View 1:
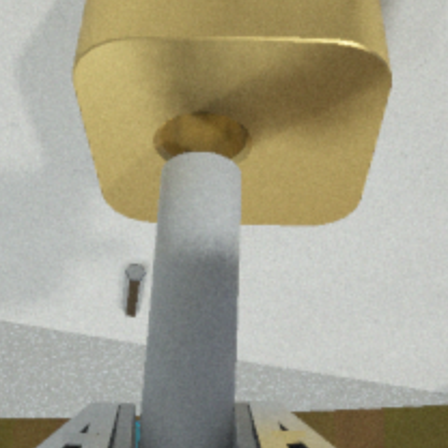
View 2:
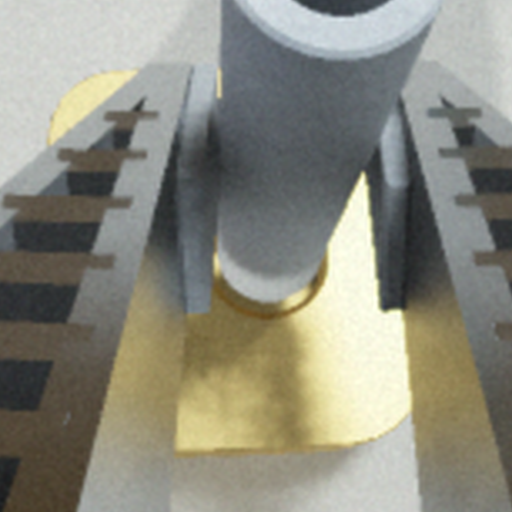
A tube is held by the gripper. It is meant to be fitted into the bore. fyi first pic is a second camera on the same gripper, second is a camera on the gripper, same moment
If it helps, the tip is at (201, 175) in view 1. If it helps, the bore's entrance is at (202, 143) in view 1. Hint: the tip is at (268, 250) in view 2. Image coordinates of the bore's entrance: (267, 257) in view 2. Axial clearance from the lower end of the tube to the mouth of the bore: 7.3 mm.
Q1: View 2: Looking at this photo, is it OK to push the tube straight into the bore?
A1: Yes. It's lined up and straight, so push it straight in.
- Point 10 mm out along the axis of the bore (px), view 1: (200, 190)
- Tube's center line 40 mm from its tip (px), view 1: (188, 400)
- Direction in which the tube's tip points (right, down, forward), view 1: [0.06, -0.91, 0.40]
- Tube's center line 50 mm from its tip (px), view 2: (293, 146)
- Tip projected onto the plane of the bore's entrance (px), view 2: (267, 260)
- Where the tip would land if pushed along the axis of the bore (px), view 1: (202, 141)
